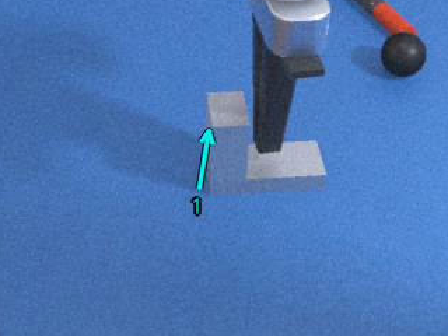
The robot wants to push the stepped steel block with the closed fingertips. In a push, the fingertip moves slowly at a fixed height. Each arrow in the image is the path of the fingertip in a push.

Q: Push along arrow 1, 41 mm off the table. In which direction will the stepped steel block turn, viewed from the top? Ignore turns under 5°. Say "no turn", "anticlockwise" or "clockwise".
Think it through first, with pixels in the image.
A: The push goes from (199, 187) to (209, 131).
In the image, it goes mostly up.
The center of mass is at (244, 151). Projected to the push's height, it's at (245, 132).
The push's line passes left of the center of mass.
Pushing up, left of the center of mass, turns it clockwise.
Answer: clockwise
